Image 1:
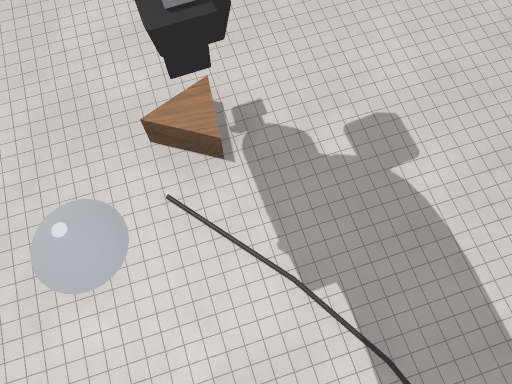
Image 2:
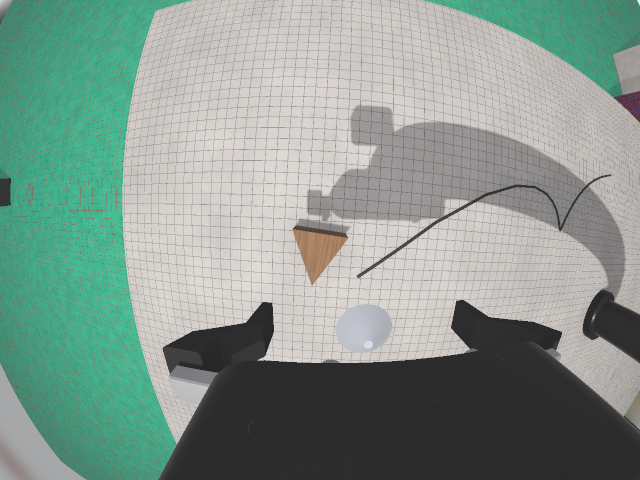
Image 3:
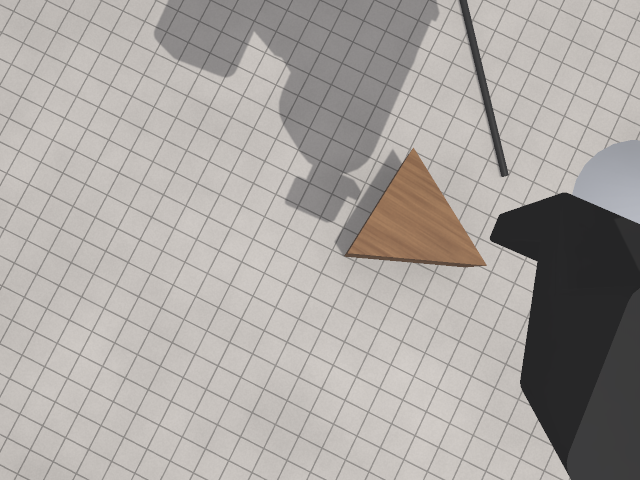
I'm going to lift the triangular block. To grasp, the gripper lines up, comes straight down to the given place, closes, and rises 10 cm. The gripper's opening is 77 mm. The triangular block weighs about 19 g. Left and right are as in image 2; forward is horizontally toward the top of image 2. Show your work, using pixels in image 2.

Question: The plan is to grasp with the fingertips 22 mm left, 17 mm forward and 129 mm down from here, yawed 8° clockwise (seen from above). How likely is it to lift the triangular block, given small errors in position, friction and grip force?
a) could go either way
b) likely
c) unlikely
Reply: Open fingertips: (275, 225) and (362, 238)
Their height above the table: 18 mm
Way in: clear.
The fingers overlap it by 11 mm from their tips.
Width at the pads: 46 mm
Once gripped, the pads press on it head-on.
Weight: about 19 g
Center of mass: (317, 248), 14 mm horizontally from the middle of where it's gripped
The pads can hold that.
Answer: b
